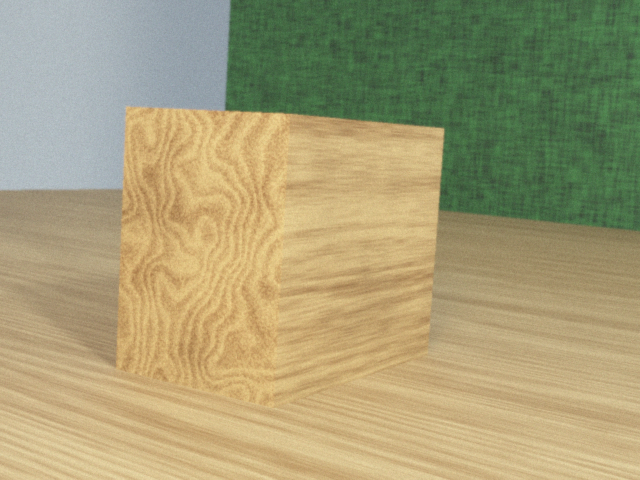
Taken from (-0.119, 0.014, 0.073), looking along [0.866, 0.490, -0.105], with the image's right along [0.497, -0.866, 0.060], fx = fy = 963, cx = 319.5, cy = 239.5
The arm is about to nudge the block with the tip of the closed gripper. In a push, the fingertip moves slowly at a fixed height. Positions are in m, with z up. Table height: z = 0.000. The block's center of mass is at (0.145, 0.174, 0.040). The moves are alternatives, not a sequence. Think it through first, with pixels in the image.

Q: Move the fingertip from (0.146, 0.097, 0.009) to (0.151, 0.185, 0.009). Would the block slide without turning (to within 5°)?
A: Center of mass: (289, 241)
Path: (515, 374) to (266, 326)
Looking along the push, its line passes 0.005 m right of the center of mass.
Pushing on the right turns it counterclockwise.
Answer: No

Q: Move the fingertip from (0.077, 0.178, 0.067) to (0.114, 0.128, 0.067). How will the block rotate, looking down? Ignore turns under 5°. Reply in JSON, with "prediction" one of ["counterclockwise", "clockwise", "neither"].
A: Center of mass: (289, 241)
Path: (146, 151) to (382, 165)
Looking along the push, its line passes 0.053 m right of the center of mass.
Pushing on the right turns it counterclockwise.
Answer: {"prediction": "counterclockwise"}
